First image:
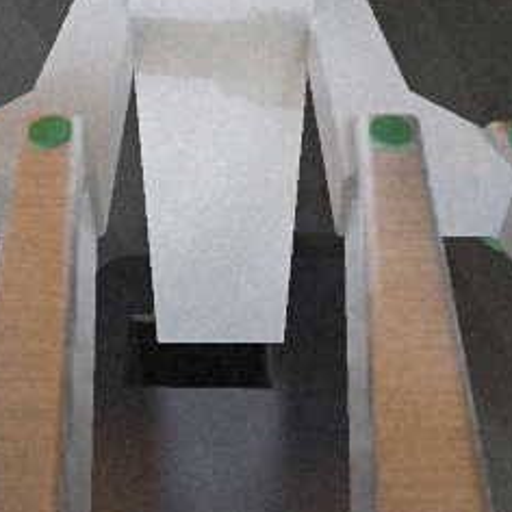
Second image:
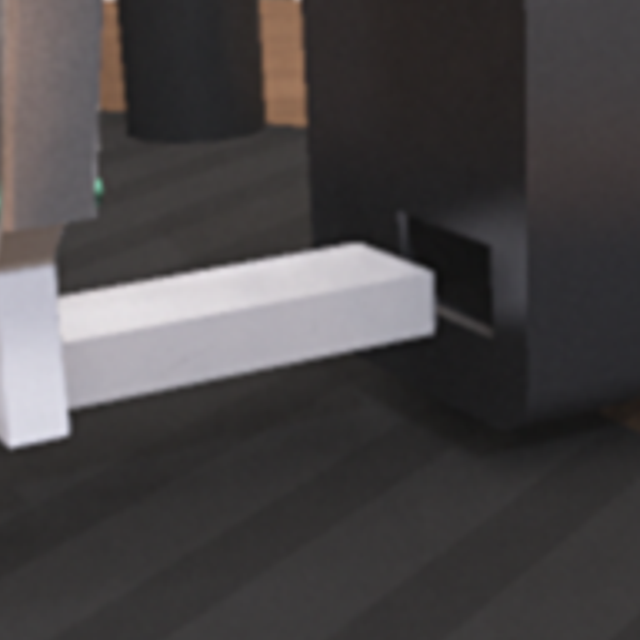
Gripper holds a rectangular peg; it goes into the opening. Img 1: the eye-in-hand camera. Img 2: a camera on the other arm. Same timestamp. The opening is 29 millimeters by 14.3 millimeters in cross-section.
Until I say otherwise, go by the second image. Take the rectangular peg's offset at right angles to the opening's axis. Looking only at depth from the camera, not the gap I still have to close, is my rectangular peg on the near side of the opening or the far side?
It's on the far side.
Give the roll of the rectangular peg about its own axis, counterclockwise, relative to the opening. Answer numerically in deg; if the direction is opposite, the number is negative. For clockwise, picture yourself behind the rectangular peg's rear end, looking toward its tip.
1
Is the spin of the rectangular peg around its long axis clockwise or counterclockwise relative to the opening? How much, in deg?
Counterclockwise, 1°
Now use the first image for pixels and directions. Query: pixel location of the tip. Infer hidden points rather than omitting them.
[220, 322]
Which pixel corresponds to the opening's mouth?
[199, 350]
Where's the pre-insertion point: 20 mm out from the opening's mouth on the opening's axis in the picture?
[197, 292]
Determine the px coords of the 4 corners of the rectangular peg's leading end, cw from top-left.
[167, 304], [274, 304], [276, 340], [164, 340]
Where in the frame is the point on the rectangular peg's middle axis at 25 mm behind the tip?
[220, 244]
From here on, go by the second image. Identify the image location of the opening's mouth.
[444, 272]
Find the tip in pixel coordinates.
[400, 285]
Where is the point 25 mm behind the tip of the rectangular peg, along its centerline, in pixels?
[274, 310]
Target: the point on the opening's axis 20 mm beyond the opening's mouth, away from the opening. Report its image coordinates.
[344, 291]
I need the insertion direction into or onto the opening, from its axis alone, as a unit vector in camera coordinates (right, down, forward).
[0.88, -0.21, 0.42]
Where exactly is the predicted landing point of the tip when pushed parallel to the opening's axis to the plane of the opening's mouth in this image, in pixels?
[431, 279]
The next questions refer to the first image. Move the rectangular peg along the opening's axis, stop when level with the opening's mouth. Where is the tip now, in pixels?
[220, 339]
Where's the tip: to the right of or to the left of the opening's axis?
Right
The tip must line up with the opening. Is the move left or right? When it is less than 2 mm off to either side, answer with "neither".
Left
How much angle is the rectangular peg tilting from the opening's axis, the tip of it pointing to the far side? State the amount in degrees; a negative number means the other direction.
0
